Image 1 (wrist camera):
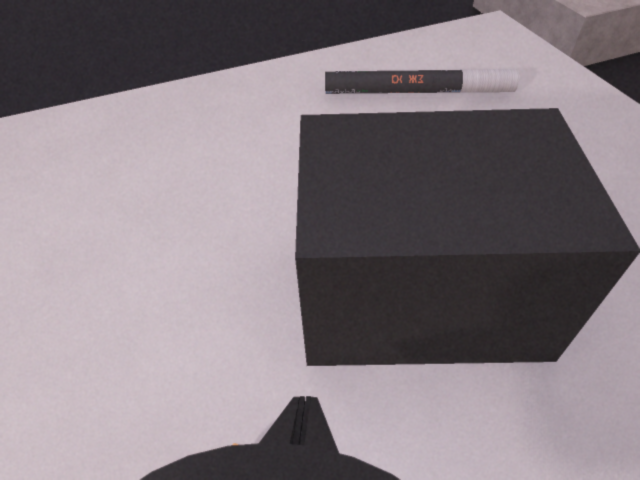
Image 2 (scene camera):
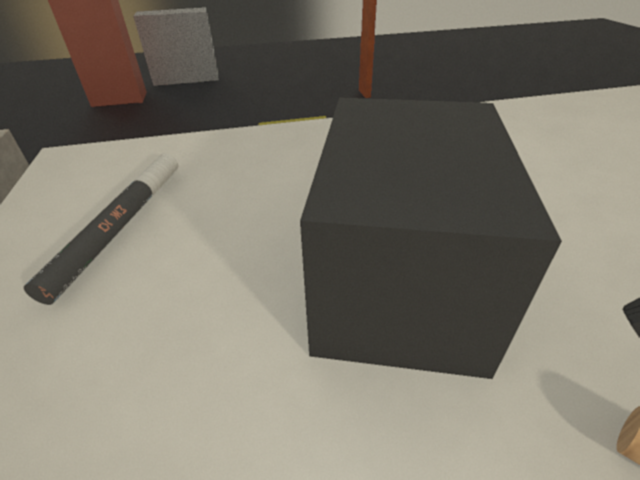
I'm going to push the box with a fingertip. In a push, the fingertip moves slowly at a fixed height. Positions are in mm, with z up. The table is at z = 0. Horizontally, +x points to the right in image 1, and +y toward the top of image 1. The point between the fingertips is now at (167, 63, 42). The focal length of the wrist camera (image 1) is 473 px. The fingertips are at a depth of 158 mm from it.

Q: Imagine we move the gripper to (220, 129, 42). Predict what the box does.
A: It slides along with almost no turn.

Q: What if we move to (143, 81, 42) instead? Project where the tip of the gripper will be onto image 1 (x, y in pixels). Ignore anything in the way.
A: (240, 360)

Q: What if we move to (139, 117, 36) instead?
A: (243, 288)
